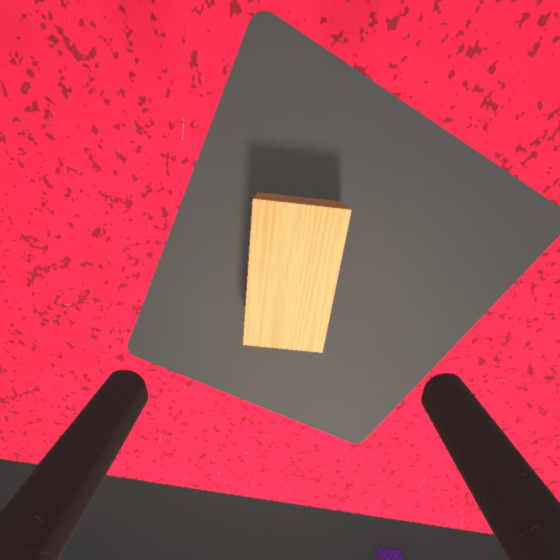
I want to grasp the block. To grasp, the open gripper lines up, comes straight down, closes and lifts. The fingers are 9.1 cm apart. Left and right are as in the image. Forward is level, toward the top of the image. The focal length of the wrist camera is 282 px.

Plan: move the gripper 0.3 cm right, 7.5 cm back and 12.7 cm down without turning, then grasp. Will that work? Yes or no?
No

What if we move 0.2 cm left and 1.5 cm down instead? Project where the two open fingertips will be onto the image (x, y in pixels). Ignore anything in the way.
(160, 356) and (397, 359)

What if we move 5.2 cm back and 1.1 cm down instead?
(181, 456) and (386, 459)

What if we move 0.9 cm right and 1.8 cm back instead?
(183, 424) and (436, 427)

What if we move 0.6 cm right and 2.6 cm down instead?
(191, 341) and (408, 343)
